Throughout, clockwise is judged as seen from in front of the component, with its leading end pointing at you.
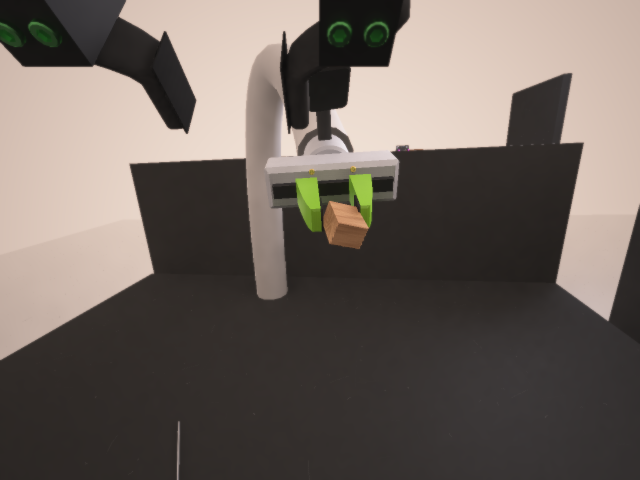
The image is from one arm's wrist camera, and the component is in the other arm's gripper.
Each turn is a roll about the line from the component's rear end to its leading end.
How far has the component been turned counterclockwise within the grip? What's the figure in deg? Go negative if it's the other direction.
-20.6
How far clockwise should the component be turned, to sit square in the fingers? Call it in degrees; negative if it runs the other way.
-20.6
